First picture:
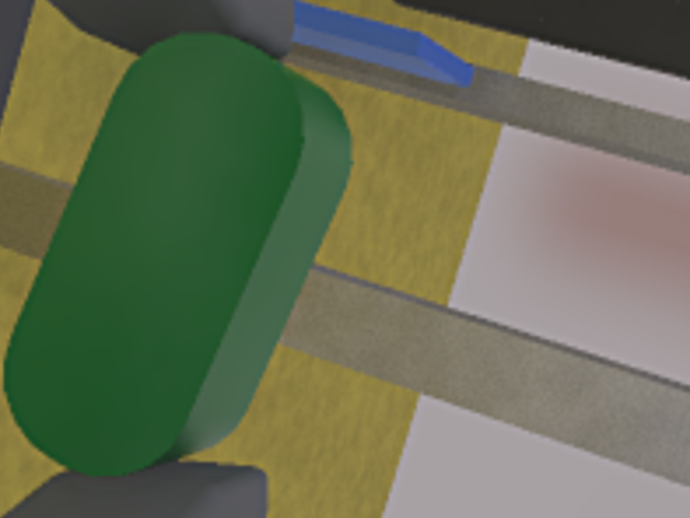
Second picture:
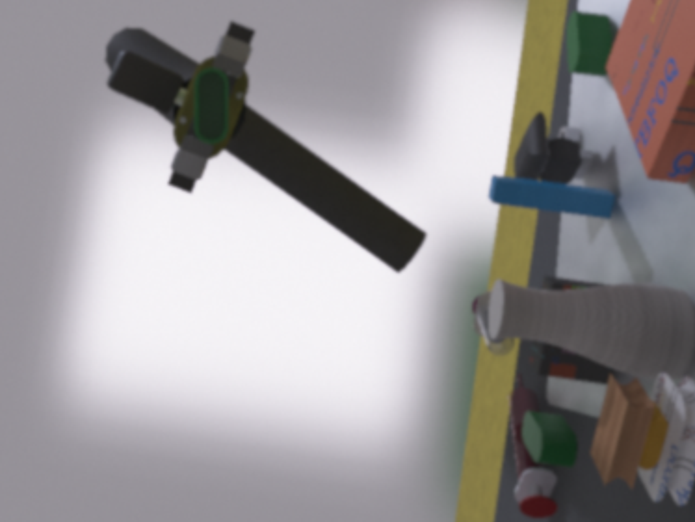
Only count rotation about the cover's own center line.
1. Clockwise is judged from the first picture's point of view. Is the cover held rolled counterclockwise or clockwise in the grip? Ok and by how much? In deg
clockwise, 21°

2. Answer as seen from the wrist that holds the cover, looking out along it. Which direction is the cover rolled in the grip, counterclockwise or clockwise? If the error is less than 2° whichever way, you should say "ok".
clockwise

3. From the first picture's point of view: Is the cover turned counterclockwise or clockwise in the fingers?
clockwise

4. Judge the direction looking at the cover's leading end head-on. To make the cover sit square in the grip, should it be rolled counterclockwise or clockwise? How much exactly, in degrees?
clockwise, 21°
